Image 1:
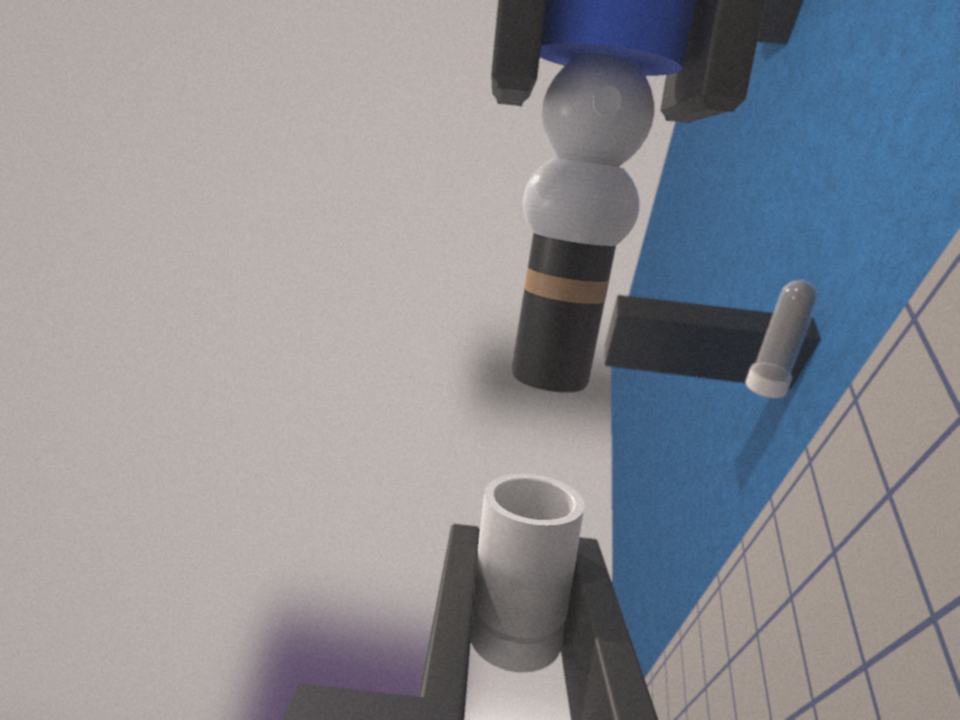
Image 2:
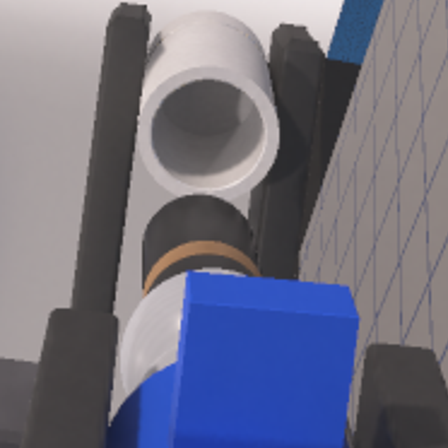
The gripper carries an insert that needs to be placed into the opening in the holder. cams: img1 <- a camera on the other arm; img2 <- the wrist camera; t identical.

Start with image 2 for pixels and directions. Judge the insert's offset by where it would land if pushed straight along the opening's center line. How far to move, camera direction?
4.2 mm toward the camera.

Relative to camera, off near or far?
Far

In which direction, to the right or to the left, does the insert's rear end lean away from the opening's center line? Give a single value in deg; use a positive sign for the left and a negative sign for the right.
-2

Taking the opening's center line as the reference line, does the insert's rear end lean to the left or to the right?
Right

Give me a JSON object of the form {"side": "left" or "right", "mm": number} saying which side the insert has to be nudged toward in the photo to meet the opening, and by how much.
{"side": "right", "mm": 1.3}

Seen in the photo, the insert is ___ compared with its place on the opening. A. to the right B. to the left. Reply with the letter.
B

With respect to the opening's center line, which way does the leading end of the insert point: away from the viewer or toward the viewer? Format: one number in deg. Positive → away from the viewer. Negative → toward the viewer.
0

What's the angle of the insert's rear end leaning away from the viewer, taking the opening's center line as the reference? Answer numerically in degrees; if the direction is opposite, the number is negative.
0
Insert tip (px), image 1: (549, 379)
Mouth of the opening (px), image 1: (534, 497)
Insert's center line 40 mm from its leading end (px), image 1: (606, 61)
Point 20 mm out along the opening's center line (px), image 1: (551, 374)
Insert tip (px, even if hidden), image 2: (198, 245)
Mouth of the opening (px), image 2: (208, 135)
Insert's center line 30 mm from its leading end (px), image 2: (216, 401)
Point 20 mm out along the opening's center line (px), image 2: (210, 201)
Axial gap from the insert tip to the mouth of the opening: 20.6 mm
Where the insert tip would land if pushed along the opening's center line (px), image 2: (197, 172)
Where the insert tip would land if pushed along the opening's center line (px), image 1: (531, 512)

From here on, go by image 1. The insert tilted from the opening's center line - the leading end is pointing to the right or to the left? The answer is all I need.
Left

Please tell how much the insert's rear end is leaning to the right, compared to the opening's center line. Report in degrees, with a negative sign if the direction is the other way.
2
